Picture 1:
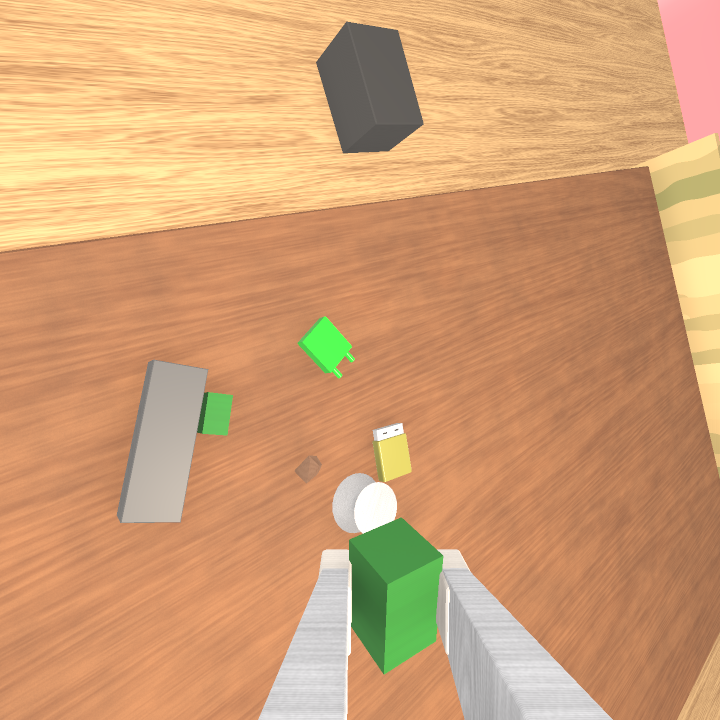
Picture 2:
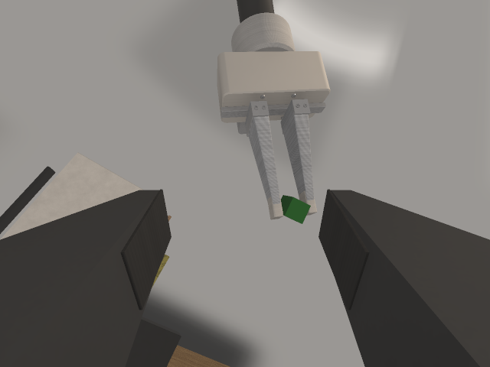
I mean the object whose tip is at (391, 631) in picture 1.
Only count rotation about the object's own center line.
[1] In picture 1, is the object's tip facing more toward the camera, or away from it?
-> away
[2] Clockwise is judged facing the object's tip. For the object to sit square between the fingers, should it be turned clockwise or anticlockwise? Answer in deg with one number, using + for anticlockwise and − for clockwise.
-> 31
